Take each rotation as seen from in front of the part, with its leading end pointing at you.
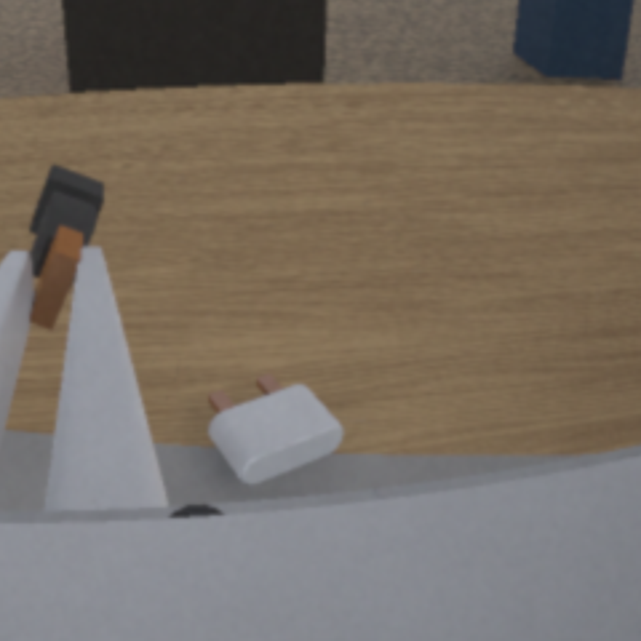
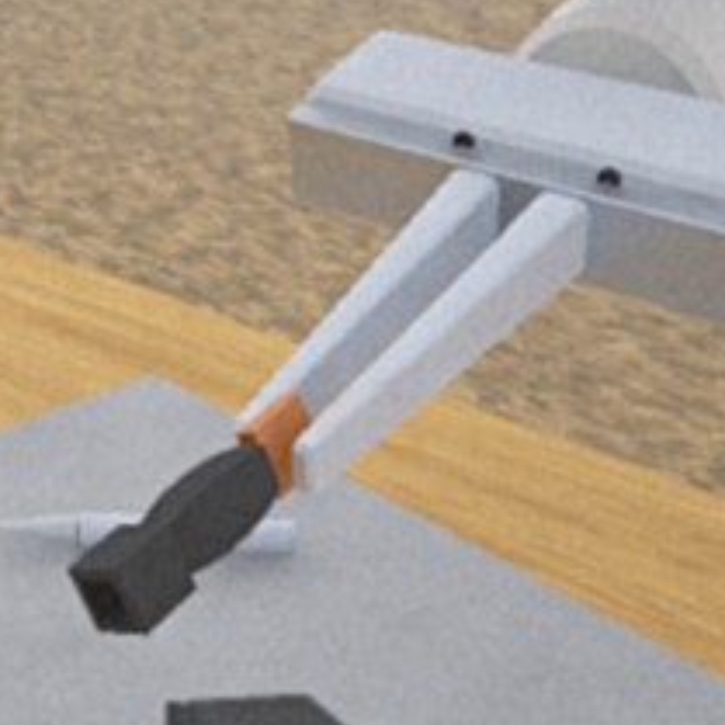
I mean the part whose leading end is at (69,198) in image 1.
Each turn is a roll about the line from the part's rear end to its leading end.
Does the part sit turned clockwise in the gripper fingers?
No
